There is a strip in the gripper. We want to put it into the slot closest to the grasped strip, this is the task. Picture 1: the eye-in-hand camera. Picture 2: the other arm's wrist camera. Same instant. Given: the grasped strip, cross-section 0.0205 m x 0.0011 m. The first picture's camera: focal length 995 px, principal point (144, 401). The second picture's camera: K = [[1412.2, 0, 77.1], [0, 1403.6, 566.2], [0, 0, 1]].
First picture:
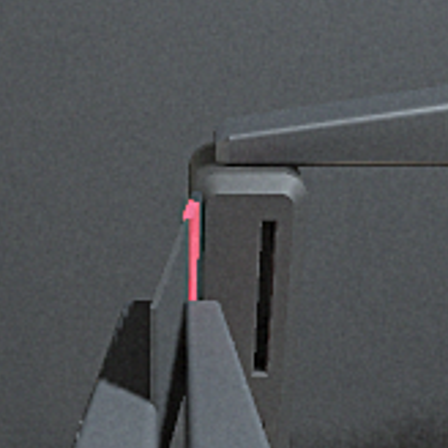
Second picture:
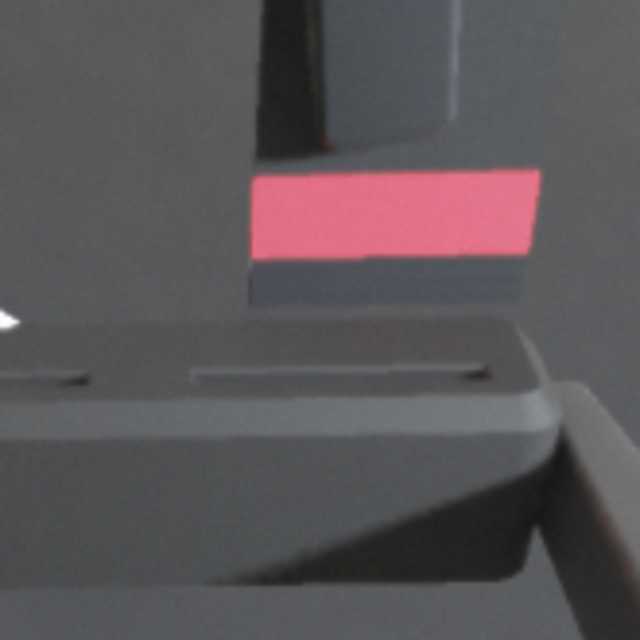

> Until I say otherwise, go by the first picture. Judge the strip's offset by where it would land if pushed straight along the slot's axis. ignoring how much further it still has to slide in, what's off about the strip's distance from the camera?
it's too close
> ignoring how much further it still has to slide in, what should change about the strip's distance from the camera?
make it farther
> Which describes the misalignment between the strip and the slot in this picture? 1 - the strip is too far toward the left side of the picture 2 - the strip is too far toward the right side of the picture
1
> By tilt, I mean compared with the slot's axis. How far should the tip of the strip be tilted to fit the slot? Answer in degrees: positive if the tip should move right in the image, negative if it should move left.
-8°
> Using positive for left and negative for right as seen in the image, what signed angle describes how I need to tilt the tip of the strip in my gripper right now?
8°
